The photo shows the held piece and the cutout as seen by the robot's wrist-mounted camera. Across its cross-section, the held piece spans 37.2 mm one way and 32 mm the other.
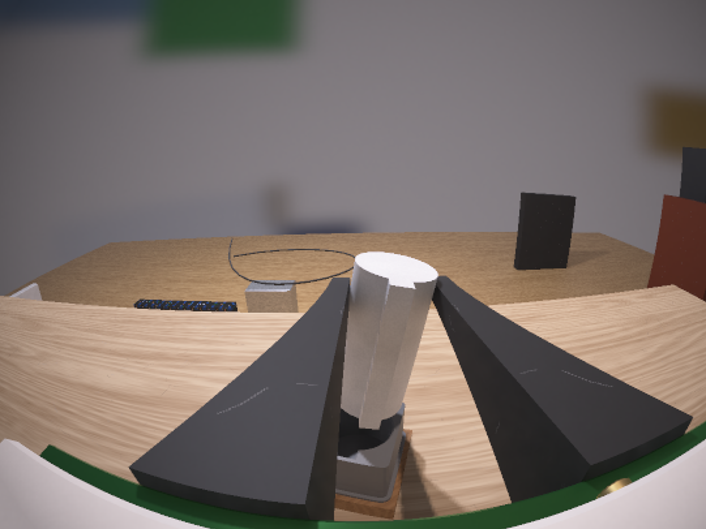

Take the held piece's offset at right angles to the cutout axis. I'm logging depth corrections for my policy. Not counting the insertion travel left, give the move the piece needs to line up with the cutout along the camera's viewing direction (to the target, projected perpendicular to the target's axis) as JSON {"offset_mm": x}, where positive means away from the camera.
{"offset_mm": -5.7}
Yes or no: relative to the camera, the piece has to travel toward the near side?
Yes
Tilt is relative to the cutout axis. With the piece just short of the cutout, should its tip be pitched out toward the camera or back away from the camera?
Out toward the camera
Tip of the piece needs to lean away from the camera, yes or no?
No
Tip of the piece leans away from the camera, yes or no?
Yes
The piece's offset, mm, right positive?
5.1 mm
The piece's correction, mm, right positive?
-5.1 mm
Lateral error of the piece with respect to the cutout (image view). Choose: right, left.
Right
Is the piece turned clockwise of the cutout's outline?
No.
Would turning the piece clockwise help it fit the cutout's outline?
Yes.
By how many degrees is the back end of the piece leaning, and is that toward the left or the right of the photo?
9°, toward the right.
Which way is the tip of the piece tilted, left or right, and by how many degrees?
Left, 9 degrees
